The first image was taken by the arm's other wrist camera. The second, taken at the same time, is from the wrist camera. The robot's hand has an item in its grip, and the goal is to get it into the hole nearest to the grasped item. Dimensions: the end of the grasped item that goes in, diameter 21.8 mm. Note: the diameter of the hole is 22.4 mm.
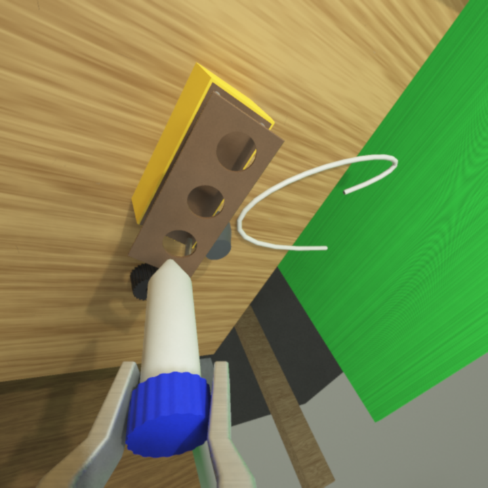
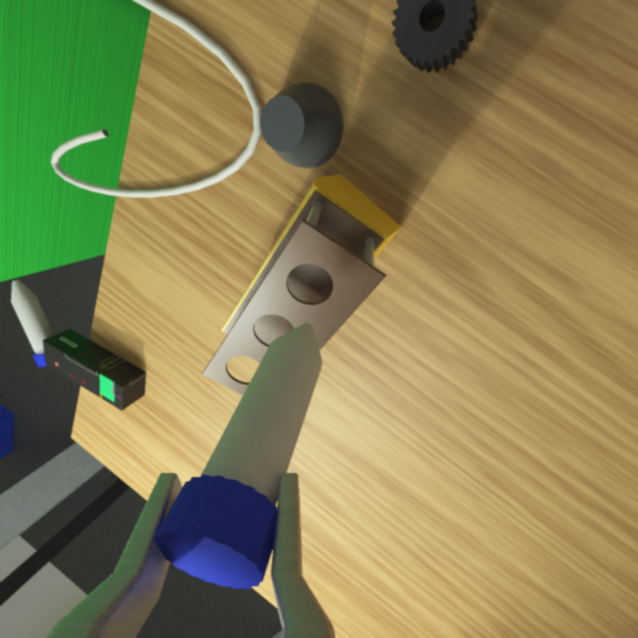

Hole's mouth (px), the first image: x=179, y=244
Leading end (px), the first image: x=170, y=263
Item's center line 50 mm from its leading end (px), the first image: x=170, y=331
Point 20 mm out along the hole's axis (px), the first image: x=176, y=263
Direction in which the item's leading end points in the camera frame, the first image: [-0.22, -0.55, 0.80]
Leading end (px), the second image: x=307, y=328
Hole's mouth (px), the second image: x=309, y=285
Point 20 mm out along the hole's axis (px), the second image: x=303, y=308
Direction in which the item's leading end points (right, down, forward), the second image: [0.22, -0.59, 0.78]
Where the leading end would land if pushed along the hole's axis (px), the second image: x=315, y=295
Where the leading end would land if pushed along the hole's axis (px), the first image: x=174, y=237
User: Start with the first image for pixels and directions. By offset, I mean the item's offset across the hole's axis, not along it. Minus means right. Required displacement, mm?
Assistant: -3.9 mm
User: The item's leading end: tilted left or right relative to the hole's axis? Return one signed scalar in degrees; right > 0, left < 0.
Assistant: -6
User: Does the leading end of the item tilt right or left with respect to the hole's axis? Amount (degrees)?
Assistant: Left, 6°
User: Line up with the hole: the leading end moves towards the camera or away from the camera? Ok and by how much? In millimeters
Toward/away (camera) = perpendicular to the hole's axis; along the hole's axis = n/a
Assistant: Away, 4.6 mm
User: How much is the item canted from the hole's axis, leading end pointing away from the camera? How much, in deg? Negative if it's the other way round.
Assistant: 2
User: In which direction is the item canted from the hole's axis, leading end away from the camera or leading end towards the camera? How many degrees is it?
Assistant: Away, 2°
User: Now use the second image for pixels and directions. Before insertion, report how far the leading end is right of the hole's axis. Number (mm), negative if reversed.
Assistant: 3.7
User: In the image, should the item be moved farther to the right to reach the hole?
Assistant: No
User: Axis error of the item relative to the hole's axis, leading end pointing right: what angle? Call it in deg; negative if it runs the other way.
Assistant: 6
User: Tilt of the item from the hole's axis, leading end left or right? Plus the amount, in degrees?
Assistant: Right, 6°
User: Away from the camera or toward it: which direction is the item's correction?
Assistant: Toward the camera.
